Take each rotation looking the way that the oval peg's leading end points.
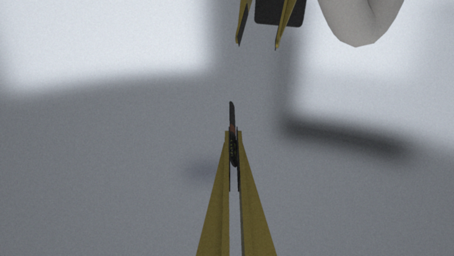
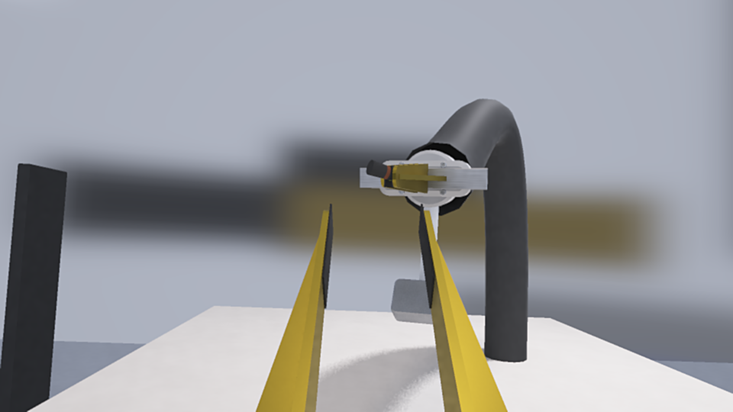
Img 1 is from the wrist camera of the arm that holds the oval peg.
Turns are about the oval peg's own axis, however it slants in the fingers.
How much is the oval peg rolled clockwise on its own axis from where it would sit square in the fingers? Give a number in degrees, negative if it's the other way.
-18

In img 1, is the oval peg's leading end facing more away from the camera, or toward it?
away

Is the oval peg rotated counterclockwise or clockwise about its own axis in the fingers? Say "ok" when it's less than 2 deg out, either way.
counterclockwise
